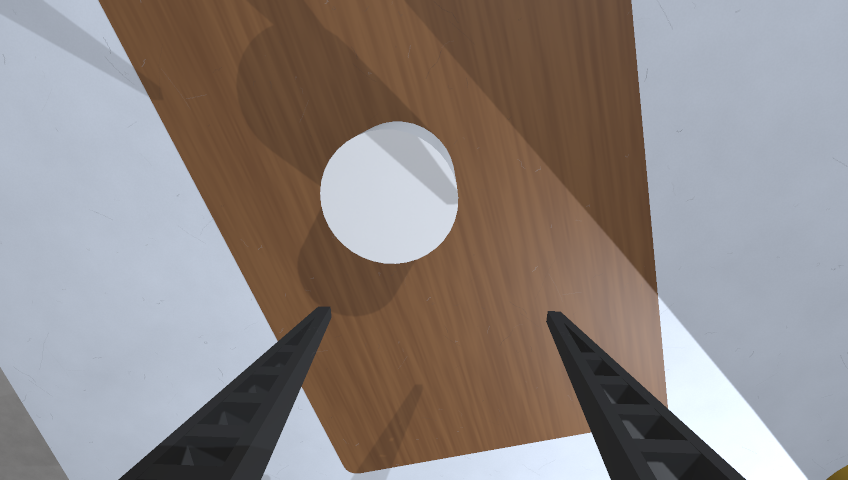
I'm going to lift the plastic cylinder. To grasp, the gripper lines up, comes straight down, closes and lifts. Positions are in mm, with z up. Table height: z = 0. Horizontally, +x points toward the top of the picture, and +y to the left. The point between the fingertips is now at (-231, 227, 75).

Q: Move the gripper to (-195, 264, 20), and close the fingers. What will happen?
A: A finger hits the plastic cylinder on the way in.
